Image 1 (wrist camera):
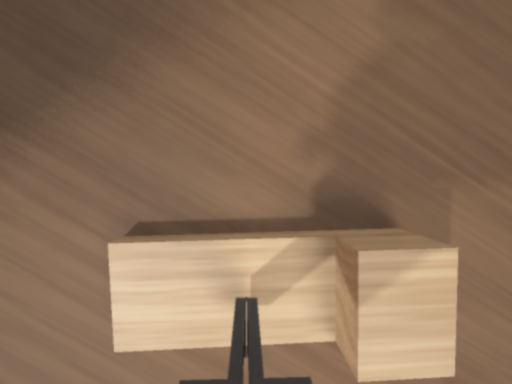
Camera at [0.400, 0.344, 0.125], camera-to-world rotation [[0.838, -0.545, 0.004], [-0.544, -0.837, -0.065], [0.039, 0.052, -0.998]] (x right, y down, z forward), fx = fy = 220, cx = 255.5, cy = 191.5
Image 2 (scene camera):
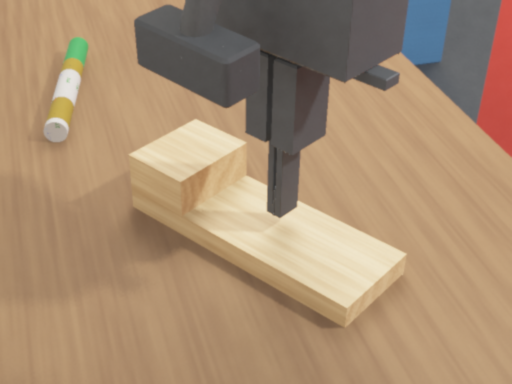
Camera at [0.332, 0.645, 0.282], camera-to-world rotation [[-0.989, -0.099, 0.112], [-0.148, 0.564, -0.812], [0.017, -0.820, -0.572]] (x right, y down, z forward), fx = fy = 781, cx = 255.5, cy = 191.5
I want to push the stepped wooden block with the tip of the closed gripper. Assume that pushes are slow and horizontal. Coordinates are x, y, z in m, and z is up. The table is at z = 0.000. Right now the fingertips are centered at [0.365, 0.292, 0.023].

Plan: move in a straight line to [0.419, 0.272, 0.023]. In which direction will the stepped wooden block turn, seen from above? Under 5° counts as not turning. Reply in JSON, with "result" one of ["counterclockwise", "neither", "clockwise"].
{"result": "neither"}
